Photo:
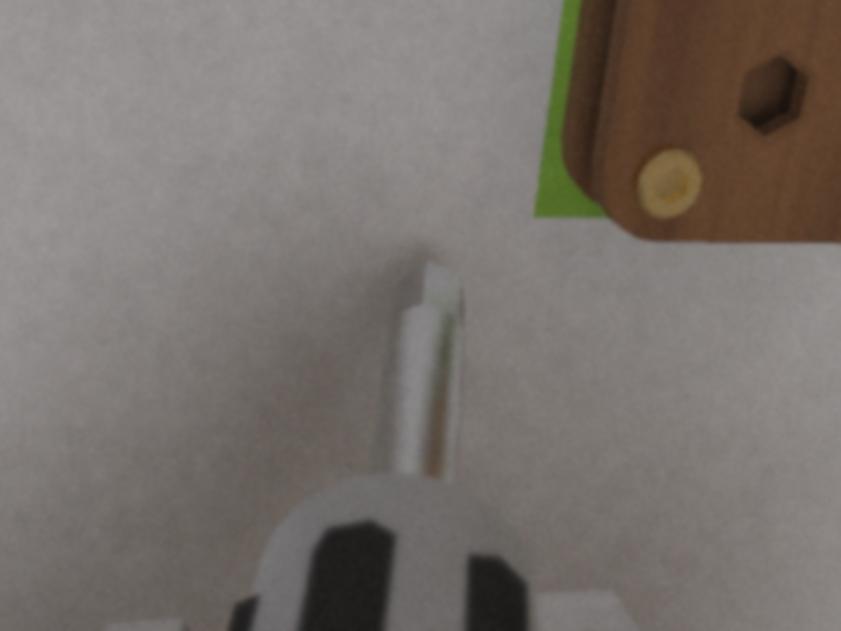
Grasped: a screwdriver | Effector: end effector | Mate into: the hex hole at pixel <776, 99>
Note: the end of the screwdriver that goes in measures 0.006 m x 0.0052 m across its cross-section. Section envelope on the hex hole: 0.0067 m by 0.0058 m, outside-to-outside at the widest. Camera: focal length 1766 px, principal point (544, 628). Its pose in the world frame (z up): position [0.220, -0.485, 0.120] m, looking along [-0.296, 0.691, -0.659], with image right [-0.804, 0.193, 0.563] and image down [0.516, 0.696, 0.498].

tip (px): (431, 294)
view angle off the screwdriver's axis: 21°
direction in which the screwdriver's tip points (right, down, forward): [-0.01, -0.53, 0.85]
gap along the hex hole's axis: 1.0 mm
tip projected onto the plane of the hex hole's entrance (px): (427, 289)
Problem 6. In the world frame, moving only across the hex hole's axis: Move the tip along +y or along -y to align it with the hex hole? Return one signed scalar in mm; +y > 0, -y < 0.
-4.5
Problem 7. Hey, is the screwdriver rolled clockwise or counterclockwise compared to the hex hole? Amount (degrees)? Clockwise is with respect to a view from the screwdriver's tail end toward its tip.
counterclockwise, 12°
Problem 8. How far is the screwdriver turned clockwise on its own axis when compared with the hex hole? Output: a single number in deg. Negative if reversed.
-12
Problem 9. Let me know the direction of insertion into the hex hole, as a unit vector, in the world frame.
[-0.23, 0.10, -0.97]
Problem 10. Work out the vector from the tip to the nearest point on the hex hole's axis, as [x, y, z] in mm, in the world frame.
[-31.8, -4.5, 7.0]
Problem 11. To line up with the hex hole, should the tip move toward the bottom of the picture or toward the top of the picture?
up
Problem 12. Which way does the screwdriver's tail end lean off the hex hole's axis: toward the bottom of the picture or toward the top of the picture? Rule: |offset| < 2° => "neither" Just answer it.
up
